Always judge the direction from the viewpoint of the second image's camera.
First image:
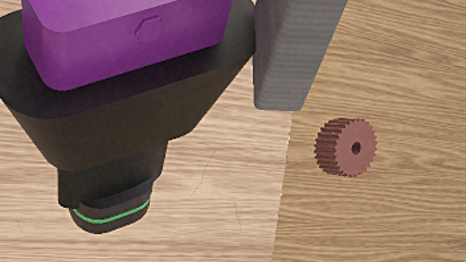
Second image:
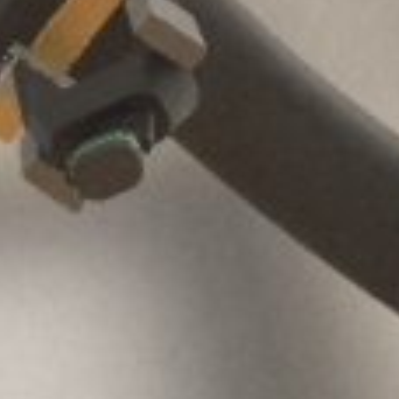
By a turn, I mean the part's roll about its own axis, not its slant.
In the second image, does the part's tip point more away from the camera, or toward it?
Toward
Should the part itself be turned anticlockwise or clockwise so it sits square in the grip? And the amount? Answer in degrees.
27° anticlockwise
